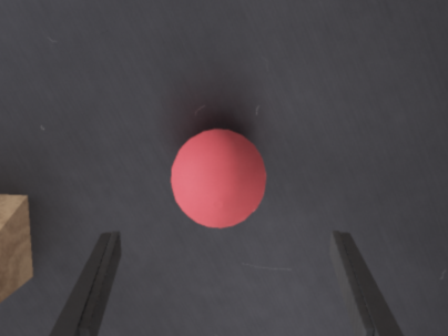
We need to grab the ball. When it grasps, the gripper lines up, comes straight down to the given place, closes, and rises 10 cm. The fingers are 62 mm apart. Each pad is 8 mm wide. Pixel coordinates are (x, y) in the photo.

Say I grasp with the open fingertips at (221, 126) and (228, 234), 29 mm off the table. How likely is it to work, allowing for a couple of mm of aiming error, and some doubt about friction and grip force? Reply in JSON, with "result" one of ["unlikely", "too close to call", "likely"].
{"result": "likely"}
